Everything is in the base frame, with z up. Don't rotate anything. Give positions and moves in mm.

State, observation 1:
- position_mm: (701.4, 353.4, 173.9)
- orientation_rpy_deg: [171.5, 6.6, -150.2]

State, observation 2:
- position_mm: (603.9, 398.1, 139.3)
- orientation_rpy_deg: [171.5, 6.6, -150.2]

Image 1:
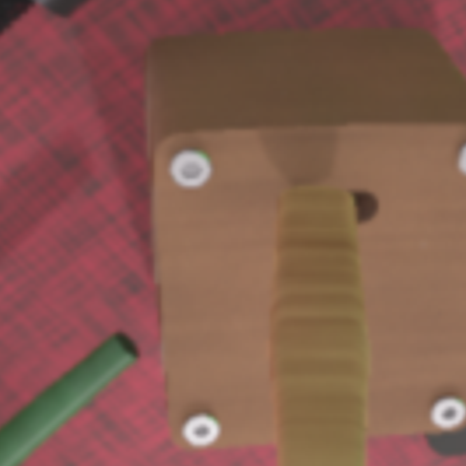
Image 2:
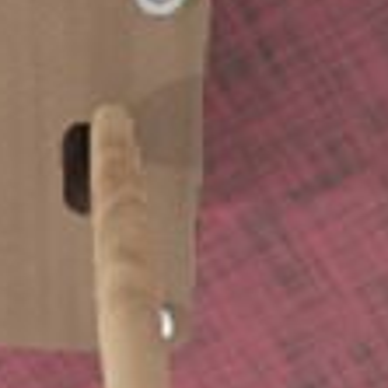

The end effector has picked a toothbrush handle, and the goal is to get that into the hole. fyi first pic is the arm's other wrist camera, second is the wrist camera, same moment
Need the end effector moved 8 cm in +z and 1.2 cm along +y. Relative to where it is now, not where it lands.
(0.0, 12.0, 80.0)

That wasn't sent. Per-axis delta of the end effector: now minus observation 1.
(-97.5, 44.7, -34.6)
